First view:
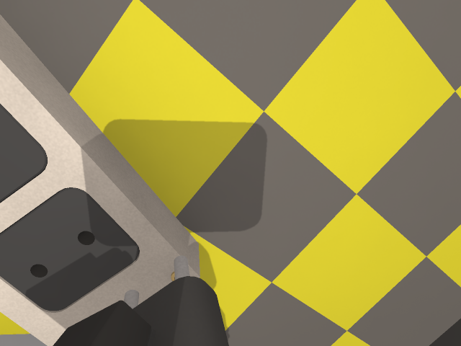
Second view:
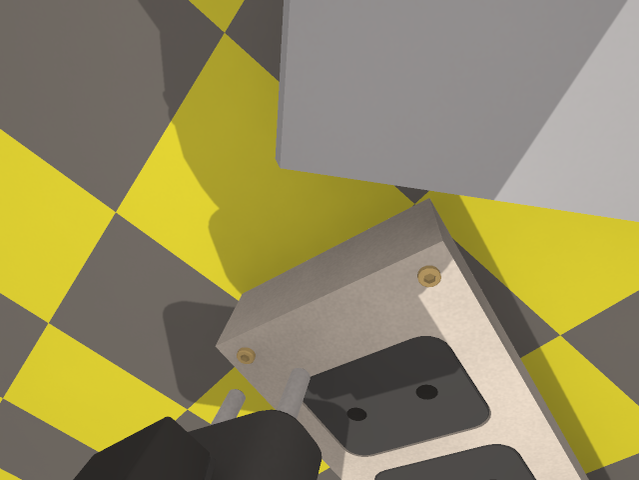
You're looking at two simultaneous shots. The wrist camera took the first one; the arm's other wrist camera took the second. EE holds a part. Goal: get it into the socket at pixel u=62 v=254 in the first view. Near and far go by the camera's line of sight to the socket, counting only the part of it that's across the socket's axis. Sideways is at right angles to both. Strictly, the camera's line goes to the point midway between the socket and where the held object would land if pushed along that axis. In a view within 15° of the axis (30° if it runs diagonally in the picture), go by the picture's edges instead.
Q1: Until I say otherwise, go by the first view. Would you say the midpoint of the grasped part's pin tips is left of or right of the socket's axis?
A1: Right
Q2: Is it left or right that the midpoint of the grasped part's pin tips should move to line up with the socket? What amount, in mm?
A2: Left, 29 mm
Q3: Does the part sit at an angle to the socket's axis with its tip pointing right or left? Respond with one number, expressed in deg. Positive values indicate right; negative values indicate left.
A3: -6
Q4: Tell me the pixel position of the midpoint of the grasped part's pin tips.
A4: (156, 277)
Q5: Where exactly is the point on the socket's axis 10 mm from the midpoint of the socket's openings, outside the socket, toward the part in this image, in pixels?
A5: (46, 275)
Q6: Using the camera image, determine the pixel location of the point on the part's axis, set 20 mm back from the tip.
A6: (155, 332)
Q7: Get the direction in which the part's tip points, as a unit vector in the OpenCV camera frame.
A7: [-0.23, -0.35, 0.91]
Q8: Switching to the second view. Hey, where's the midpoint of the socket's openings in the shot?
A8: (390, 403)
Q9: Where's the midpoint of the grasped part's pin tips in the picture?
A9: (268, 384)
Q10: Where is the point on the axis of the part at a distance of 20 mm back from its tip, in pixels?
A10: (230, 466)
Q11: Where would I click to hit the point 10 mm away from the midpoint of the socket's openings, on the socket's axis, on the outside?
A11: (391, 442)
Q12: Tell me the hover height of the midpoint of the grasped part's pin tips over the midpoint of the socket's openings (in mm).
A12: 5 mm
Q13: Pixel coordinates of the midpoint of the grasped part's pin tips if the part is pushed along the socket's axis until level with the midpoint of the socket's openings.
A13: (273, 368)
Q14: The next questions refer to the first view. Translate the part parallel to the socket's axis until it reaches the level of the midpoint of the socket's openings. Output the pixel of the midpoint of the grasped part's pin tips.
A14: (158, 267)
